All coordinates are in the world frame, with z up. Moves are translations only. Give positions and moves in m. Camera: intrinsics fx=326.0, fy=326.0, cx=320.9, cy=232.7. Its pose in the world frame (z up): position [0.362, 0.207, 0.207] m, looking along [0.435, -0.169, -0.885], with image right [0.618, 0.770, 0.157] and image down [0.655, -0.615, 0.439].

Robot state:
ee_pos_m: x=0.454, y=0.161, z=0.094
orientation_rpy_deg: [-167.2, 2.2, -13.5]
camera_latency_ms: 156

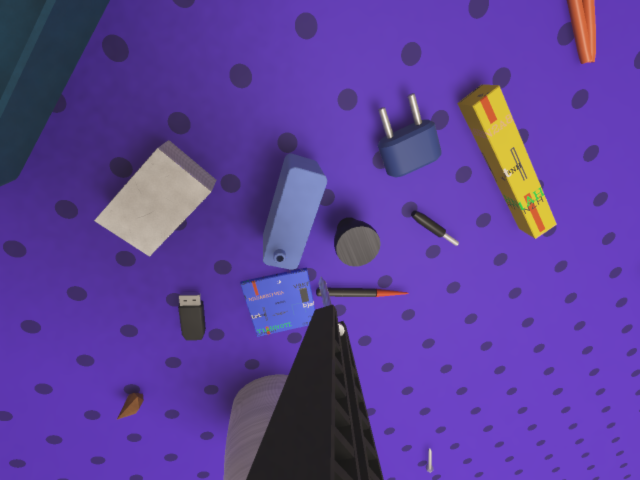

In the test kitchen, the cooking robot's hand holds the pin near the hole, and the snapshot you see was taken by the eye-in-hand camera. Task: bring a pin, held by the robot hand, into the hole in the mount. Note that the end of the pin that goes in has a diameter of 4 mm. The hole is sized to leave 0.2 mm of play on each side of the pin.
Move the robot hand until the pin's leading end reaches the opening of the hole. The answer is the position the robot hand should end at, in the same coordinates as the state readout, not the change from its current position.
x=0.440, y=0.145, z=0.073
